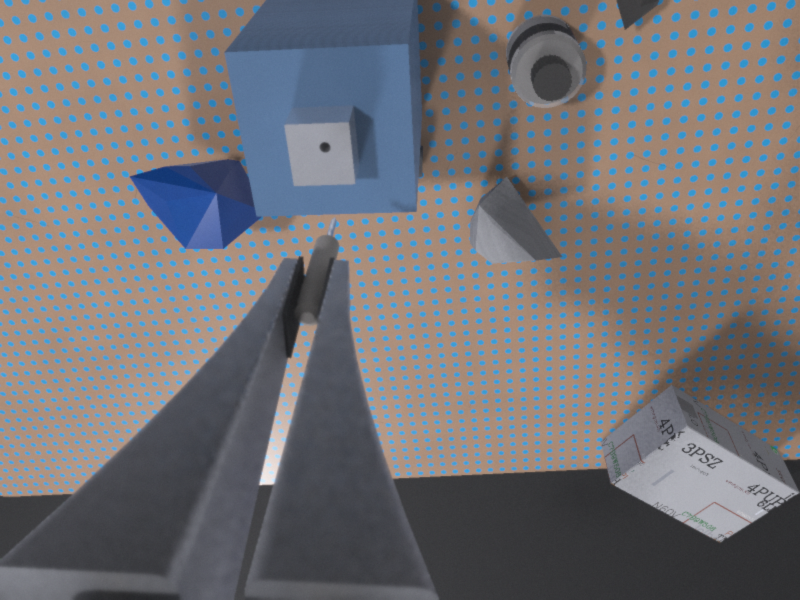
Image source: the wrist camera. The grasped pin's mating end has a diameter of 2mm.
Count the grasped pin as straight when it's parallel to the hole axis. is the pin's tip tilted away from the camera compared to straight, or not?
yes

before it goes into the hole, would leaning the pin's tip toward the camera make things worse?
no

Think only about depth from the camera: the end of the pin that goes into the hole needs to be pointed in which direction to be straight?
Toward the camera

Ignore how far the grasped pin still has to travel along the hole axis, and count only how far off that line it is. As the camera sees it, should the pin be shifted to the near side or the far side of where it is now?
the near side

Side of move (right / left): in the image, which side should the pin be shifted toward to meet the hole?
Left

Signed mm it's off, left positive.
-10 mm

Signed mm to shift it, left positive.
10 mm
